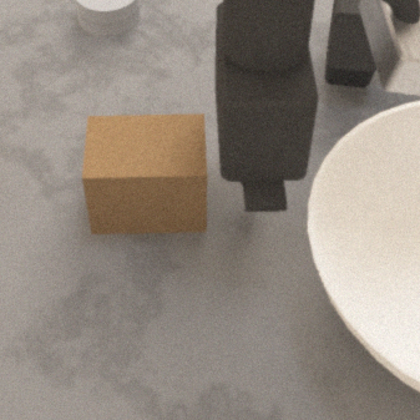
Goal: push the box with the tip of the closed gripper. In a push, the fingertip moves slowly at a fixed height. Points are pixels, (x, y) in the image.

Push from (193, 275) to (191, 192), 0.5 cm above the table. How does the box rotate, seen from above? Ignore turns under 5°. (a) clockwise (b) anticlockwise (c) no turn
b
